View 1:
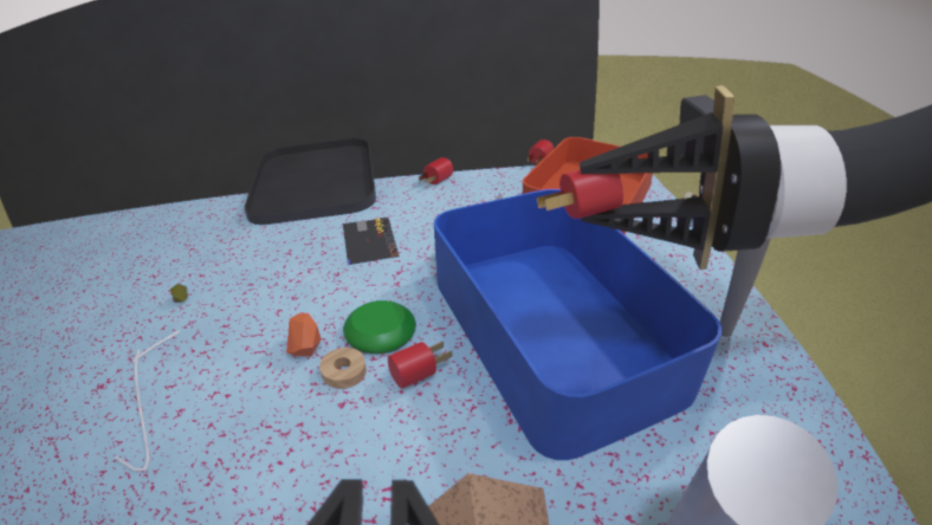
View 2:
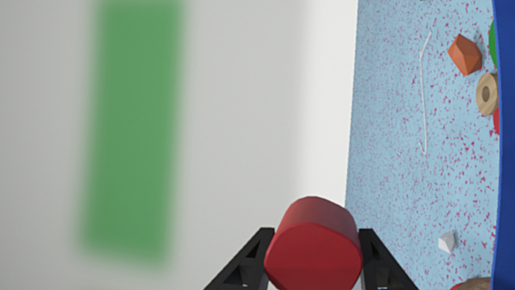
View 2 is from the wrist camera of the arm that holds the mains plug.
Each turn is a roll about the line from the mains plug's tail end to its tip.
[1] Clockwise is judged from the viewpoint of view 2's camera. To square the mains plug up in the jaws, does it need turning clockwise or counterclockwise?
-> counterclockwise
